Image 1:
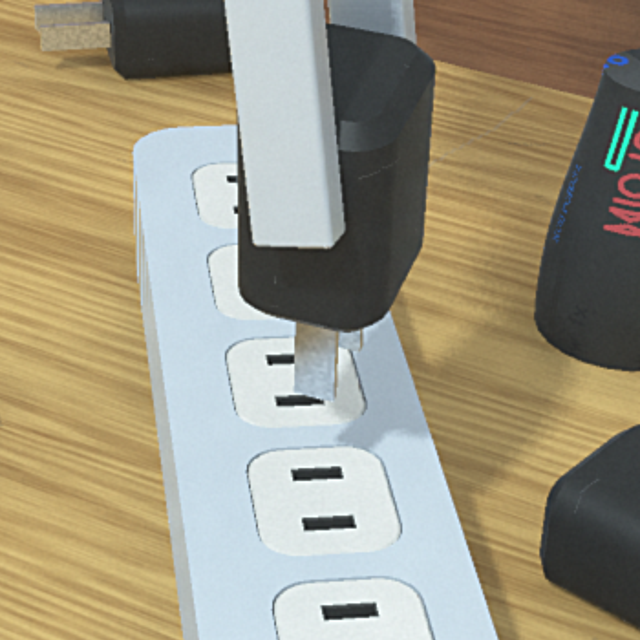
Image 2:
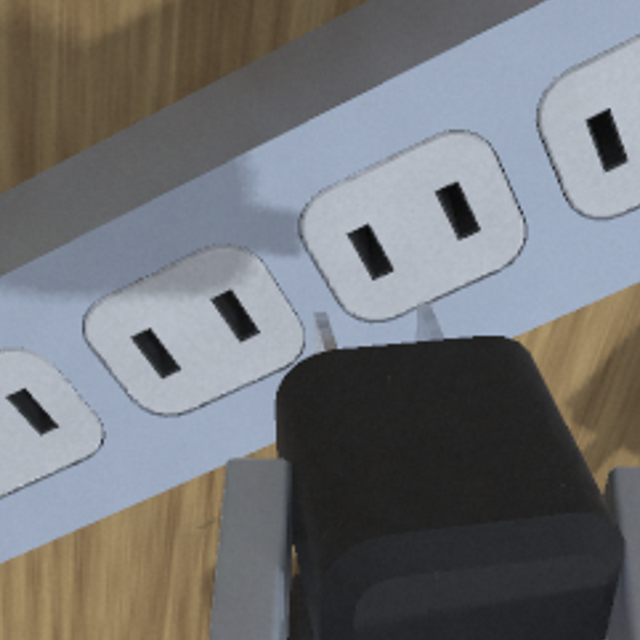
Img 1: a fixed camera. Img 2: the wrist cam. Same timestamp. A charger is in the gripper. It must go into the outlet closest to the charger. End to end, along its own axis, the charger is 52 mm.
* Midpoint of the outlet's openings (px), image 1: (322, 498)
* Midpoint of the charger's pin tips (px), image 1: (328, 371)
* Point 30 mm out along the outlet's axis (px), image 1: (330, 334)
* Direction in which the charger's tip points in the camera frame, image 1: [-0.02, 0.75, 0.66]
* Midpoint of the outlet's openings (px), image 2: (414, 232)
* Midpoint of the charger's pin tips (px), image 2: (371, 328)
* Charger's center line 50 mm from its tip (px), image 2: (472, 614)
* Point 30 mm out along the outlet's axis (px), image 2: (443, 365)
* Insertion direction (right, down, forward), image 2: [-0.10, -0.71, 0.70]
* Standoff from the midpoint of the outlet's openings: 19 mm
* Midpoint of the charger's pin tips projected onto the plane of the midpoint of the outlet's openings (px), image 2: (358, 248)
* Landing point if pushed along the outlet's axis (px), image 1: (324, 468)
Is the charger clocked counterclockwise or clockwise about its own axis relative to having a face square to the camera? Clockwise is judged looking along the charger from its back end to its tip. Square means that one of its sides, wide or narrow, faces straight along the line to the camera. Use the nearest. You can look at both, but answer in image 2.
Clockwise
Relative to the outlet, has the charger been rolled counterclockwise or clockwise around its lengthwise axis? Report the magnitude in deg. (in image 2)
Clockwise, 27 deg
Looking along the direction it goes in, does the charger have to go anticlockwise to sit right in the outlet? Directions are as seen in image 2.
Yes
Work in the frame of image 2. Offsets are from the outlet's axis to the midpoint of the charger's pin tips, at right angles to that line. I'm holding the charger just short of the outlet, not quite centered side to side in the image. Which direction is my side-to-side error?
Leftward.
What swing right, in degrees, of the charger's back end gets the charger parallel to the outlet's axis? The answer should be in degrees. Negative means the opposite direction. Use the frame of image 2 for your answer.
-6
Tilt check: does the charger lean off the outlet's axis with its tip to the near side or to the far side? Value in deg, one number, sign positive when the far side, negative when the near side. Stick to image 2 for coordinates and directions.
0
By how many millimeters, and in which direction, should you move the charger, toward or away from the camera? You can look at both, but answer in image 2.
1 mm toward the camera
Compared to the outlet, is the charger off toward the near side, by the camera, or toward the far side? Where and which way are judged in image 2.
Toward the far side, 1 mm.
